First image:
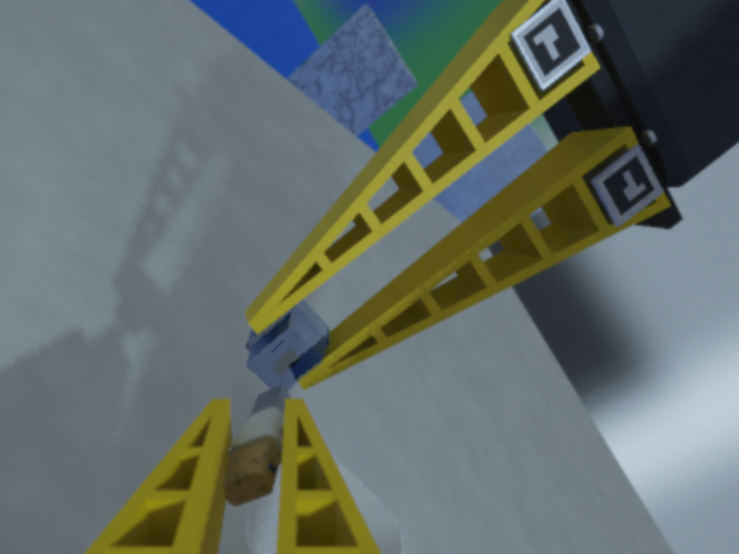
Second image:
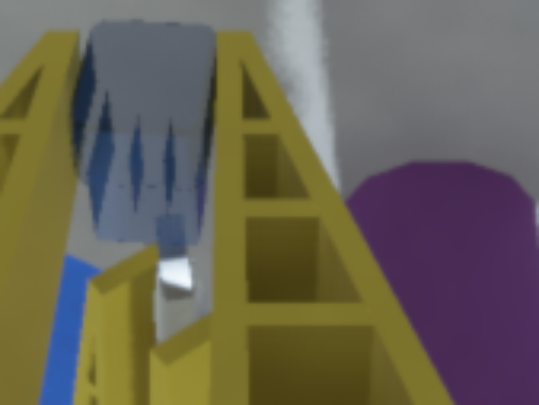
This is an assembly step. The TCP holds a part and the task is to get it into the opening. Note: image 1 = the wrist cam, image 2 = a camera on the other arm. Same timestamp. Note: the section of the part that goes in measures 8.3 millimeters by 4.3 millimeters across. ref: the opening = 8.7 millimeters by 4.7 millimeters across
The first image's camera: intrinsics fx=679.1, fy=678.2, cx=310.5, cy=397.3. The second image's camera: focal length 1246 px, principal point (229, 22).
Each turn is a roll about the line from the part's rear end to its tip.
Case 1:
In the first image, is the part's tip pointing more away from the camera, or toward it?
away
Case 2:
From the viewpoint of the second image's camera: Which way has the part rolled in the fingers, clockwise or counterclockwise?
clockwise
